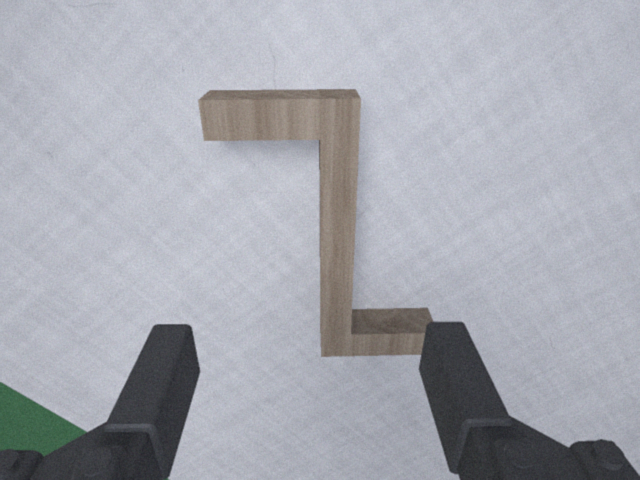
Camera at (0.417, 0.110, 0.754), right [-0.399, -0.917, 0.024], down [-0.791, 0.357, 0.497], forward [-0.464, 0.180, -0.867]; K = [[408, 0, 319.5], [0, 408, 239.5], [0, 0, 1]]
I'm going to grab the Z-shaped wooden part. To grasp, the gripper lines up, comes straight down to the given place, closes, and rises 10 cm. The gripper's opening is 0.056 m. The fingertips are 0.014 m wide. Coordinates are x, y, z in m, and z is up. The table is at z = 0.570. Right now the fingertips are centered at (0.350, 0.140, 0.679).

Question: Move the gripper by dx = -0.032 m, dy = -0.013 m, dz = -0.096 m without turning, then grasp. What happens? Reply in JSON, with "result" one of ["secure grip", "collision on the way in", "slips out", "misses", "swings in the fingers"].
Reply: {"result": "secure grip"}

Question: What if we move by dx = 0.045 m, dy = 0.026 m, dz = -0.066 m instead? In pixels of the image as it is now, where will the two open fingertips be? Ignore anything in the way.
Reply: (108, 146) and (270, 146)

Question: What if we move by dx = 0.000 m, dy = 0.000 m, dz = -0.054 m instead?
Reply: (232, 240) and (386, 240)

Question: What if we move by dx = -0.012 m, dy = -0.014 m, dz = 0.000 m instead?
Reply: (270, 363) and (488, 360)

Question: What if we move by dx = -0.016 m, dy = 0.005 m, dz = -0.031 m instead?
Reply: (231, 318) and (399, 316)

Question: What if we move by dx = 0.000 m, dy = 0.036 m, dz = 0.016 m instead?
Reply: (46, 447) and (291, 443)

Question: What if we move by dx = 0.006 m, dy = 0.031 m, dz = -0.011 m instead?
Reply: (98, 340) and (299, 338)

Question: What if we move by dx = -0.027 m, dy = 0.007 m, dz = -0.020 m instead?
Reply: (238, 367) and (410, 365)

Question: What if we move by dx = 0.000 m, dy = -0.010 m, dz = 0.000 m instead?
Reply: (233, 336) and (461, 333)
